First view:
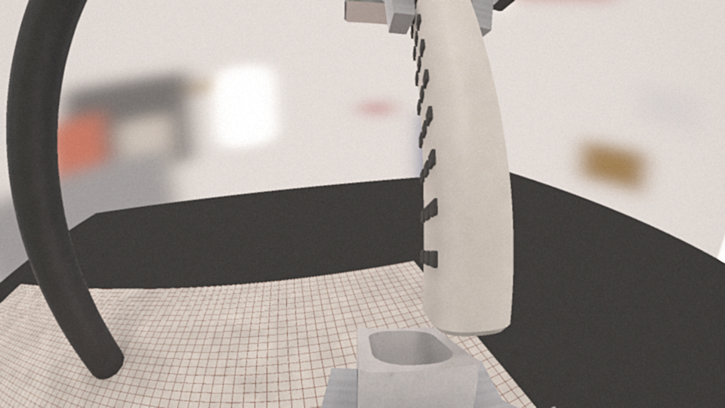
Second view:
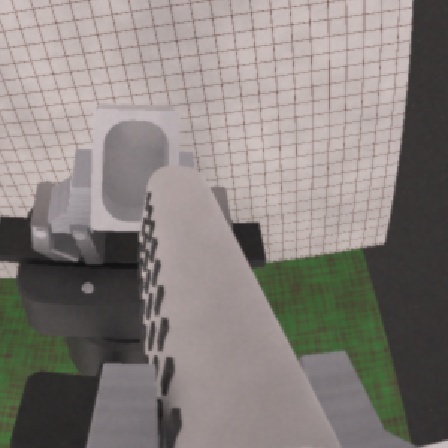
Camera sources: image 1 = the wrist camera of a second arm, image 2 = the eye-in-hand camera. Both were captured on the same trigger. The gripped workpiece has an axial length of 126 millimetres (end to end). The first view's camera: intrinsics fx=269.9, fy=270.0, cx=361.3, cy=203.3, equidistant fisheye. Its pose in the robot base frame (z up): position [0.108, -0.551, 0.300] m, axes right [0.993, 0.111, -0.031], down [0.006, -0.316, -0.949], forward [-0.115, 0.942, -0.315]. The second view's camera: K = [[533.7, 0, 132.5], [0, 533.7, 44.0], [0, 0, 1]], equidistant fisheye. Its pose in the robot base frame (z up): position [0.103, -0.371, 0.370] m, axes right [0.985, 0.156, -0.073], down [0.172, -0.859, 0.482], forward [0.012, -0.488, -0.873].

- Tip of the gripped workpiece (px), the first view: (461, 319)
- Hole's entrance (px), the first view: (407, 344)
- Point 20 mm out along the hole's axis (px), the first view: (409, 280)
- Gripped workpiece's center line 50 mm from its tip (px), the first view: (459, 140)
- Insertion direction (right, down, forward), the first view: [-0.03, 0.98, -0.22]
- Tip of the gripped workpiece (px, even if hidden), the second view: (173, 212)
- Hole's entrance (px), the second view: (135, 172)
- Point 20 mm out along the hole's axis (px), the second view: (136, 185)
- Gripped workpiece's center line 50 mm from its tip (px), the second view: (189, 280)
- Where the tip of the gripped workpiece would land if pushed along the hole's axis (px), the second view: (170, 204)
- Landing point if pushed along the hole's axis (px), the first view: (459, 352)
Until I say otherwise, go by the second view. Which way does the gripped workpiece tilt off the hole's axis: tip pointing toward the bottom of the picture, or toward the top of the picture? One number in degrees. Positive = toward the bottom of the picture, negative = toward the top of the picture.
-3.2
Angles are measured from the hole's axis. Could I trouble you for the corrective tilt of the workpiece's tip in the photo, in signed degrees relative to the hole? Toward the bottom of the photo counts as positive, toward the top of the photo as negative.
+3.2°
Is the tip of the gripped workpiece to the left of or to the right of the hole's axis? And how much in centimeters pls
Right, 1.22 cm
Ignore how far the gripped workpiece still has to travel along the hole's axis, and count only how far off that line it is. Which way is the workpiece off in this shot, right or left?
It's off to the right.
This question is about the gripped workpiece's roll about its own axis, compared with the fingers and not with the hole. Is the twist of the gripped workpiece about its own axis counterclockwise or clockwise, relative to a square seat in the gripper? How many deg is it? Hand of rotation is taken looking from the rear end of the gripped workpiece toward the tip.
Clockwise, 6.2°
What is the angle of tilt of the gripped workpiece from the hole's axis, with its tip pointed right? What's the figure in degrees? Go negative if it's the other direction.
+0.7
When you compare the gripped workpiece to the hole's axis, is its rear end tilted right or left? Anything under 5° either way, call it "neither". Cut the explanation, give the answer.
neither
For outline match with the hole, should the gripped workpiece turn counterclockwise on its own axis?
Yes
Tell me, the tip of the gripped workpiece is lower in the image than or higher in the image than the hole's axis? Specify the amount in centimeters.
Lower, 1.16 cm
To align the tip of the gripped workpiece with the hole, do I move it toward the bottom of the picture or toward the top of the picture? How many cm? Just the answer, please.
Up, 1.16 cm
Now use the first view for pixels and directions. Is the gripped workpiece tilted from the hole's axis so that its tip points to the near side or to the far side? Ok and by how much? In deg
Far side, 3.2°
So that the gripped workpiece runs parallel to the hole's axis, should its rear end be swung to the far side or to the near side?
Far side
